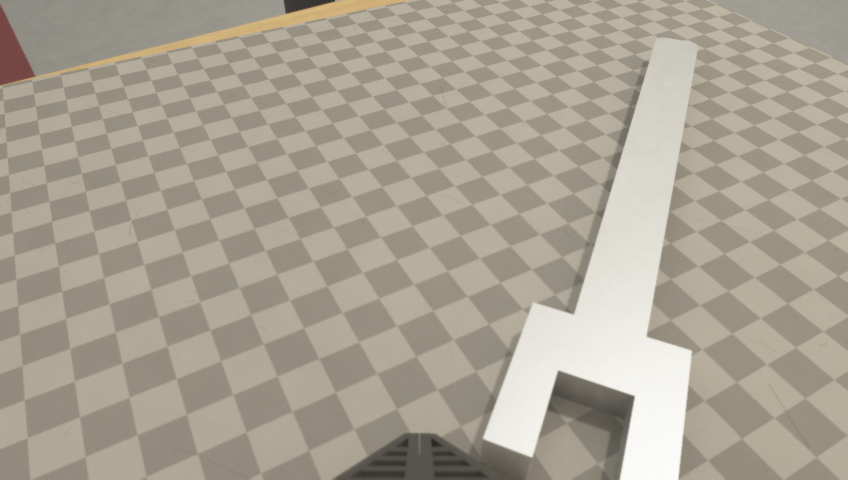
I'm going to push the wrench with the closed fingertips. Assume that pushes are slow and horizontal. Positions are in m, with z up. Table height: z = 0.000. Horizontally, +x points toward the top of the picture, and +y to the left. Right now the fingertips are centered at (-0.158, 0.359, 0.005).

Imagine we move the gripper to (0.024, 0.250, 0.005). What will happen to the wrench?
It slides along with almost no turn.

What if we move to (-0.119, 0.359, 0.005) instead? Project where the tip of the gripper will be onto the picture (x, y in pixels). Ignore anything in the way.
(420, 327)

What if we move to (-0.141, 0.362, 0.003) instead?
(409, 391)
